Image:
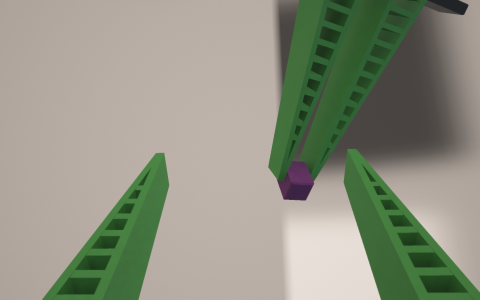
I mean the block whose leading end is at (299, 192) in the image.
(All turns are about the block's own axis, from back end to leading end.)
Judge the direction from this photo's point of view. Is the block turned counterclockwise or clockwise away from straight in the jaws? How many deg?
counterclockwise, 8 degrees
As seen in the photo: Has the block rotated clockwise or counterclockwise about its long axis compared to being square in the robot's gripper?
counterclockwise
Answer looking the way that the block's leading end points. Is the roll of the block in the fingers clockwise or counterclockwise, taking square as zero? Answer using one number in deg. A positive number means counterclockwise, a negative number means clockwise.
-8
